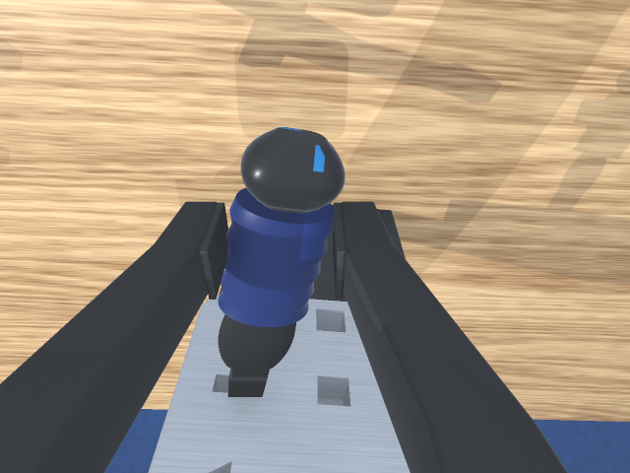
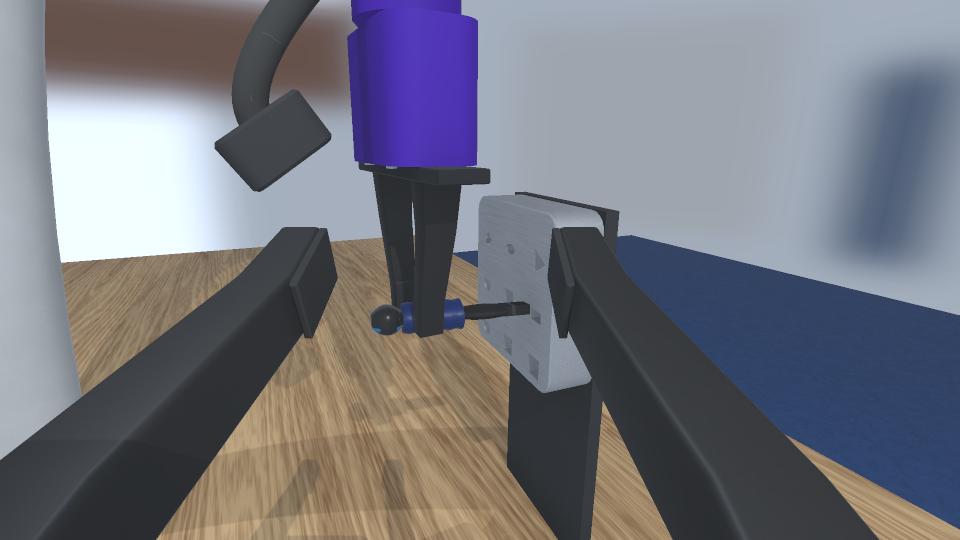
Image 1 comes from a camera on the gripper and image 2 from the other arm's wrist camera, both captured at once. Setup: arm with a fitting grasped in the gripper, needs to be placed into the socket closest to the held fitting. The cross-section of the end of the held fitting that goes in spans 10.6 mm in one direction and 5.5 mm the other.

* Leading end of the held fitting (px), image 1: (245, 389)
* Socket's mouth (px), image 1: (232, 384)
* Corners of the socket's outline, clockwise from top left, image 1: (216, 374), (251, 376), (248, 394), (212, 391)
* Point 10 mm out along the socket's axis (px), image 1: (231, 364)
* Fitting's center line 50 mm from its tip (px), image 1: (271, 270)
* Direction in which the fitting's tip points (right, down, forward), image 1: [-0.23, 0.79, 0.56]
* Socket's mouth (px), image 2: (535, 315)
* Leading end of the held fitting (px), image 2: (526, 307)
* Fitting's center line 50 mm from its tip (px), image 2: (438, 315)
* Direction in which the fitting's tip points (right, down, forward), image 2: [0.96, -0.06, 0.27]
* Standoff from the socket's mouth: 3.1 mm
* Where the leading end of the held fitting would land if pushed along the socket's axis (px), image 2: (531, 306)
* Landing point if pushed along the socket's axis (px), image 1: (245, 395)

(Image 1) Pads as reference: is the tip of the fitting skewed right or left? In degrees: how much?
Left, 13.1 degrees

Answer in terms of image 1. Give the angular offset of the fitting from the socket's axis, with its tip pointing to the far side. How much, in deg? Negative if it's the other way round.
1.2

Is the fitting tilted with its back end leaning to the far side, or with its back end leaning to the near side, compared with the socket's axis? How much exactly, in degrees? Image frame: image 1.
Near side, 1.2 degrees

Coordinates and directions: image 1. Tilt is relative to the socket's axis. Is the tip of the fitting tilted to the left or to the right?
The tip is tilted to the left.

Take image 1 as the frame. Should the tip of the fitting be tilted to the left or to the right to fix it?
The tip should be tilted to the right.

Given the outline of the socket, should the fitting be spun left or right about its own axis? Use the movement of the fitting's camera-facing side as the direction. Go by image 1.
Left

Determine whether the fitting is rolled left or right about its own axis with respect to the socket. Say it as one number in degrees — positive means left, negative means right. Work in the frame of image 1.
-8.9

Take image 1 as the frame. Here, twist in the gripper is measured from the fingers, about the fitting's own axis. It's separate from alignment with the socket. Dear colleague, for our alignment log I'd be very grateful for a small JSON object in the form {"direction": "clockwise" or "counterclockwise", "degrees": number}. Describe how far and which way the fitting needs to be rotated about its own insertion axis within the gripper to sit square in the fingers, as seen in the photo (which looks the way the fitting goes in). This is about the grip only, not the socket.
{"direction": "clockwise", "degrees": 8.9}

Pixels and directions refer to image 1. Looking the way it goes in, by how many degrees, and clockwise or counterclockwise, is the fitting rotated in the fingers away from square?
It's rotated 8.9° counterclockwise away from square.

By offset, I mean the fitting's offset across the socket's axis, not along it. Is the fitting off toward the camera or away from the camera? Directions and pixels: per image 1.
toward the camera

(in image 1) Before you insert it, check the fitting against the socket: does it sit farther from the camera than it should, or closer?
Closer

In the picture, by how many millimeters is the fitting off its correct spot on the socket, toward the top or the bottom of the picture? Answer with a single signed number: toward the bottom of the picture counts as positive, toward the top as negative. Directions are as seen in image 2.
-5.3 mm

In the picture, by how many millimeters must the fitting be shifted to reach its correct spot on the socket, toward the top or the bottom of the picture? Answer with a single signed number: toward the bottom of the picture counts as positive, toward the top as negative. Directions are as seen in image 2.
+5.3 mm
